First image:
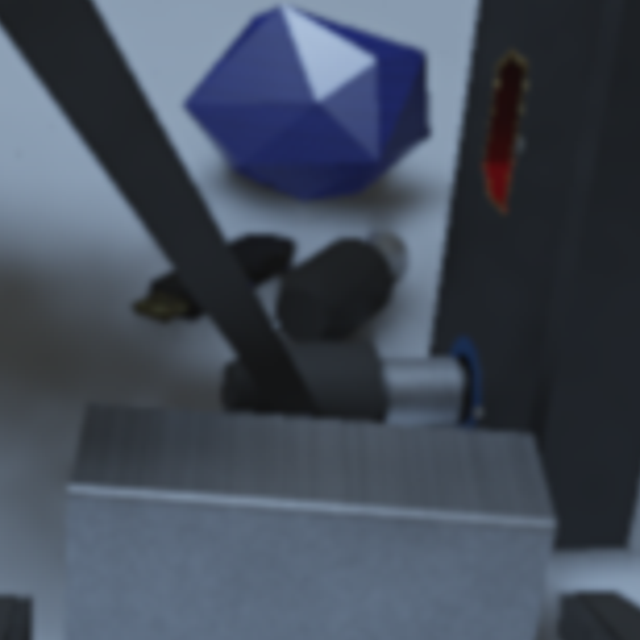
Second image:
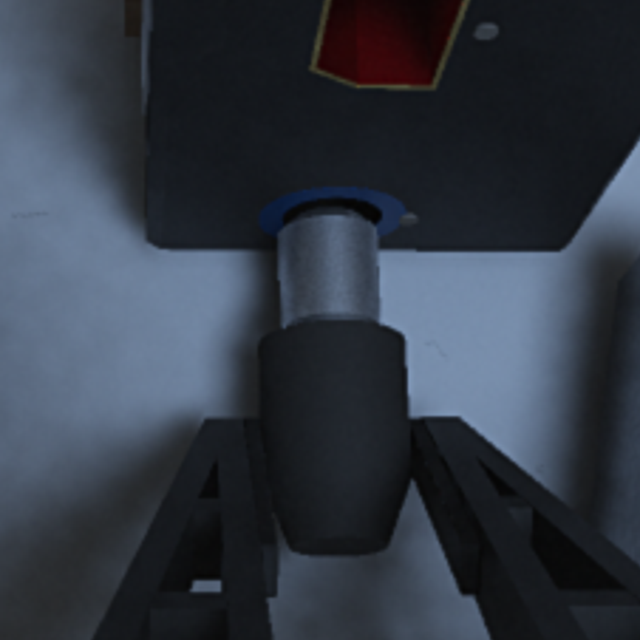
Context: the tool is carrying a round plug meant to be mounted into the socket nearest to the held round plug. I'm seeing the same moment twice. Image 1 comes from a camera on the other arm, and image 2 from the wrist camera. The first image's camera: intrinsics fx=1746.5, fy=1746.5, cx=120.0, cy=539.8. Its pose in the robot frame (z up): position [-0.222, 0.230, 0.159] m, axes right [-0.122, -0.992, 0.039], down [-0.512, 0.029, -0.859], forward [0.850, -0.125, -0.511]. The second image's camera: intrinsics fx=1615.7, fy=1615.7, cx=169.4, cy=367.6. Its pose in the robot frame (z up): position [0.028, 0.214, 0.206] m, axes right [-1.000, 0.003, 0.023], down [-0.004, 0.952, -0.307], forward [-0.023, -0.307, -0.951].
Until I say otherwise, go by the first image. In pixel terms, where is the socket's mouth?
(462, 388)

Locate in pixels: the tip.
(460, 391)

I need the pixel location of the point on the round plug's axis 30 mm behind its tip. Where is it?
(265, 395)

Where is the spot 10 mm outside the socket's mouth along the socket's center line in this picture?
(398, 389)

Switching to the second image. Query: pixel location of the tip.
(327, 221)

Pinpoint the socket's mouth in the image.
(332, 217)

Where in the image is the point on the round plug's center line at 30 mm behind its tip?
(336, 492)

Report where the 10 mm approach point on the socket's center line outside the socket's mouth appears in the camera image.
(335, 304)

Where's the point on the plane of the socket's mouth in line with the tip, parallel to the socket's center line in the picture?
(327, 220)

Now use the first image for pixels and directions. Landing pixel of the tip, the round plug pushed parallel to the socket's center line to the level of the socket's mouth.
(461, 391)

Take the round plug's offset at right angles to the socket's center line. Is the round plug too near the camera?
No

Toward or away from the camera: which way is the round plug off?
Away from the camera
